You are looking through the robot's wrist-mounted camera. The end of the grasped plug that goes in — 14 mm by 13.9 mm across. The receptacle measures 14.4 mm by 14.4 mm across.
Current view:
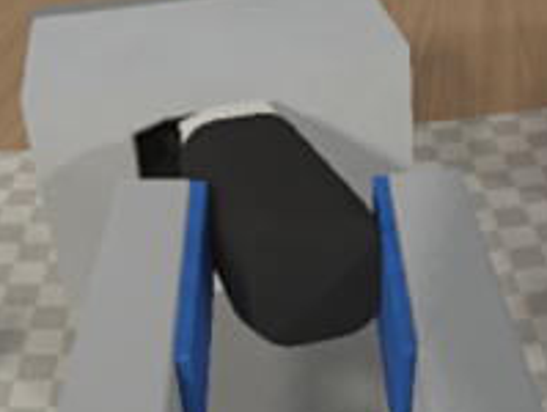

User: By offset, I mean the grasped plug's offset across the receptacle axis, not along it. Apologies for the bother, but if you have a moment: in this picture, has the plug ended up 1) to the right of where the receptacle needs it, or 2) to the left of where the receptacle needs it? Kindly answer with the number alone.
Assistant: 1
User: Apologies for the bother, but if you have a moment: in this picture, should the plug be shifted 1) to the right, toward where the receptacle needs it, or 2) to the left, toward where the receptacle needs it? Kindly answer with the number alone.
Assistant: 2
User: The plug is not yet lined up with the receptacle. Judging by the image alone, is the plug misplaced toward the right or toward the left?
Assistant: Toward the right
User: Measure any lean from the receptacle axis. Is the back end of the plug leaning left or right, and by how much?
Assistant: Right, 7°
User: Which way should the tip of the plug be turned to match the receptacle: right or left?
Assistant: Right
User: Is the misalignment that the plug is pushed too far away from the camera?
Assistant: No
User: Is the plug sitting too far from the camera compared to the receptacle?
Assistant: No
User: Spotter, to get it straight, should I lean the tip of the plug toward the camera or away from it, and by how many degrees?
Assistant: Toward the camera, 11°
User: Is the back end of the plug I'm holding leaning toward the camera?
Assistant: Yes.
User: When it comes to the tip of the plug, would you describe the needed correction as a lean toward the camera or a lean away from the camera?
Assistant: Toward
